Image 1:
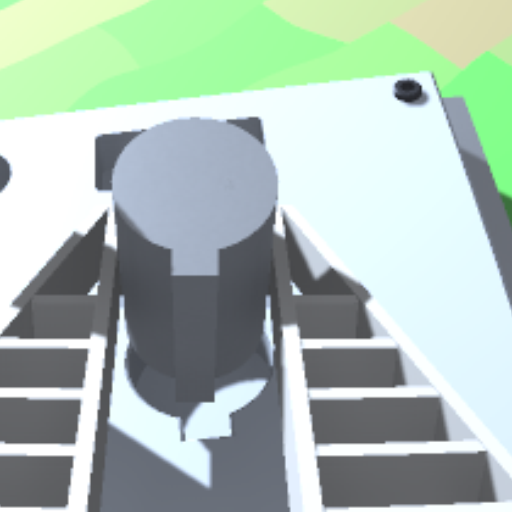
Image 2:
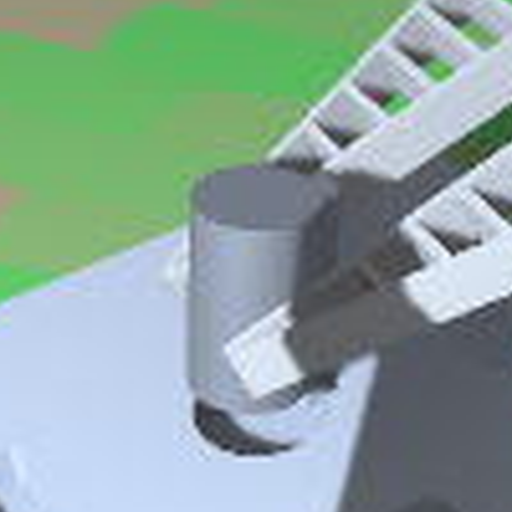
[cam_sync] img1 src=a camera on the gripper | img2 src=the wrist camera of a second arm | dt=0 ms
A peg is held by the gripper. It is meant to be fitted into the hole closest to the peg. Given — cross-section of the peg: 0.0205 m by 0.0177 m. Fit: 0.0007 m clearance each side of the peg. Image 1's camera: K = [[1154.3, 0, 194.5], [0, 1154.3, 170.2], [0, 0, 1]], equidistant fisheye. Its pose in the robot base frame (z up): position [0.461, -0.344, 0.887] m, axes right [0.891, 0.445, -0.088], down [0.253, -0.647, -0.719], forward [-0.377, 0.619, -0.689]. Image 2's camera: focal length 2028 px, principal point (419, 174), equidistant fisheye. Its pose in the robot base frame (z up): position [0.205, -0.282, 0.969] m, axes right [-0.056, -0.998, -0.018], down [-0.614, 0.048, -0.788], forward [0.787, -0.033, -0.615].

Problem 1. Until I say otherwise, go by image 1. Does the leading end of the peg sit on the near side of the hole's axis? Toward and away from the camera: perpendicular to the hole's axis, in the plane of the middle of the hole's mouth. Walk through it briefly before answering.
Image 1: lower end at (195, 318), hole at (200, 357)
Image 2: lower end at (248, 377), hole at (260, 406)
Let g be the gap along the axis, d the offset away from image 1's camera, and s the offset to the right in image 1
s ≈ 0.1 mm
In image 1 it looks 5.0 mm out along the axis: 0.6 g + 0.8 d = 5.0
In image 2 it looks 4.2 mm out along the axis: 0.72 g - 0.34 d + 0.61 s = 4.2
Solving: g = 6.4 mm, d = 1.4 mm
Final answer: No
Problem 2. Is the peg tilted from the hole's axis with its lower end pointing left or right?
Left
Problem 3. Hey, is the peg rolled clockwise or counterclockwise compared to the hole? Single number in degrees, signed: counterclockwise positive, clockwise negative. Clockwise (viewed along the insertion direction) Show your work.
Across its lower end, its midline runs from (125, 318) to (264, 318)
Matched to the hole, that would run from (125, 323) to (263, 313)
So it's rolled about 5° clockwise
Final answer: -5
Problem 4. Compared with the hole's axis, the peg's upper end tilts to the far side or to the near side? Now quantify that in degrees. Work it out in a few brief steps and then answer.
Lower end at (195, 318)
20 mm back along its center line: (195, 230)
If it were straight, that would be at (179, 208)
The difference has a component of 21.5 px to the near side
At about 6.36 px/mm, that's 21.5 / 6.36 = 3.4 mm
Its upper end leans asin(3.4 / 20) = 10° that way, so its lower end points to the far side
Final answer: 10° to the near side
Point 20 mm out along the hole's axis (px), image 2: (250, 301)
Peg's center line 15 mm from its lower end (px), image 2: (252, 287)
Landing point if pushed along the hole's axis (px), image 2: (252, 410)
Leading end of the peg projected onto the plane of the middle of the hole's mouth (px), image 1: (199, 349)
